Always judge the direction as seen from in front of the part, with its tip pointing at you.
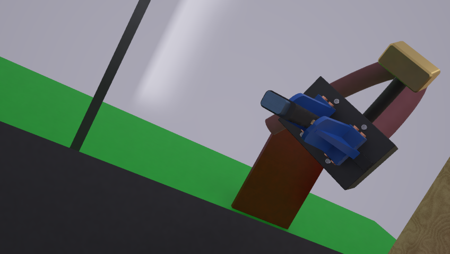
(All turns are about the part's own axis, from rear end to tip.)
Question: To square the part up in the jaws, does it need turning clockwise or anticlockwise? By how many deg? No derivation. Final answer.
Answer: 16° clockwise
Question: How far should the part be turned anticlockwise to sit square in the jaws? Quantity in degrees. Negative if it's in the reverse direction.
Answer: -16
